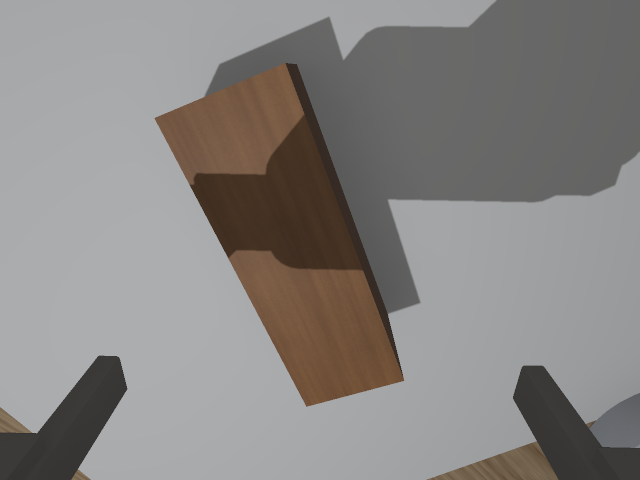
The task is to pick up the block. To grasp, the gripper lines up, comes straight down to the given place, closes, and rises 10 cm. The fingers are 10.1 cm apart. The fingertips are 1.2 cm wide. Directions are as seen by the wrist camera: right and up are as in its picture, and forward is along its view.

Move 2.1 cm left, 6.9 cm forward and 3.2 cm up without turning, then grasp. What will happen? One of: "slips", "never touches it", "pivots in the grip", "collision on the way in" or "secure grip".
secure grip
